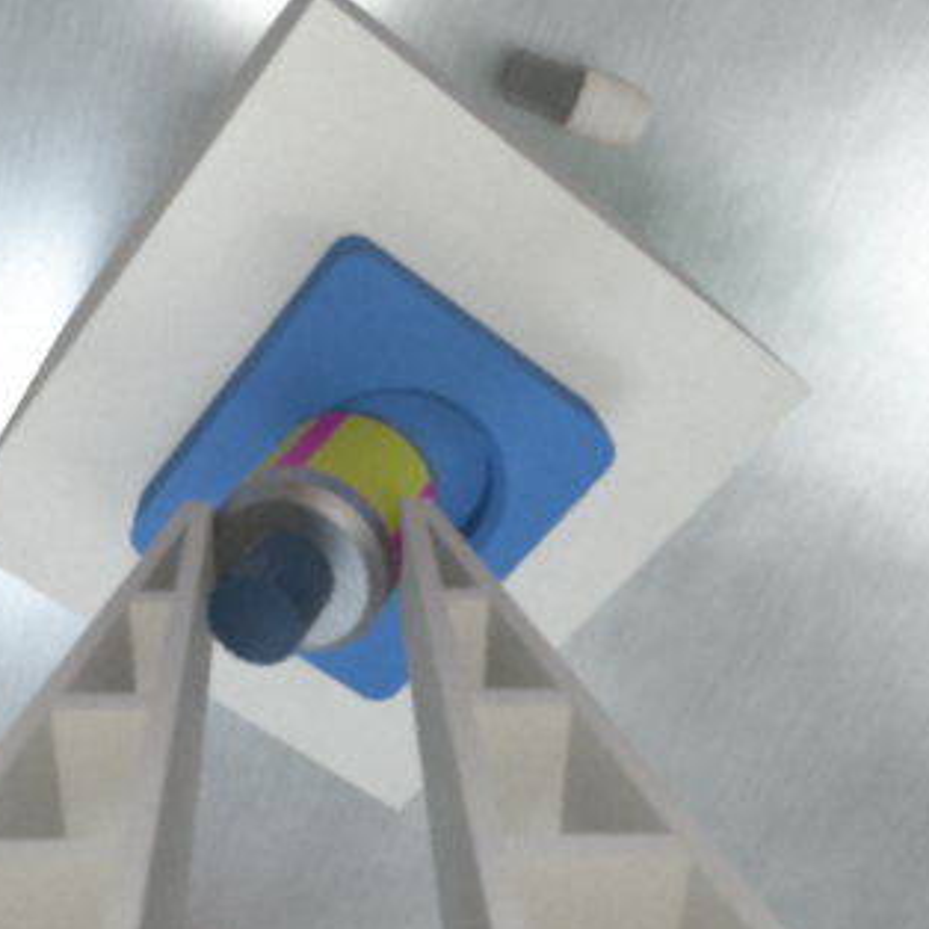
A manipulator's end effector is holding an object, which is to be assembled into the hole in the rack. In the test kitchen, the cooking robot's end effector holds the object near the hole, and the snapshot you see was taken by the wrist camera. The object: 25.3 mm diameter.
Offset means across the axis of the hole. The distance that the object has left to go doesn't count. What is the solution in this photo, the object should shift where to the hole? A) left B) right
B
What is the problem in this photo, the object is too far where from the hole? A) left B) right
A
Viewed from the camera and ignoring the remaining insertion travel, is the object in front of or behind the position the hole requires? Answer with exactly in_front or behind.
in_front
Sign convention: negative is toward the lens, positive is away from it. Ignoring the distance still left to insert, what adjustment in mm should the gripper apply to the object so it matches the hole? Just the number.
6
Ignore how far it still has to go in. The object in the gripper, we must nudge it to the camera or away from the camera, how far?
Away from the camera, 6 mm.
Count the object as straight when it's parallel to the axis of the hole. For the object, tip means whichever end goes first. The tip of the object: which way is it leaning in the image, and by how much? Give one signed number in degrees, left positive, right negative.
-20.4°
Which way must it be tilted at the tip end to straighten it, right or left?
left
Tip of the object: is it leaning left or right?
Right.
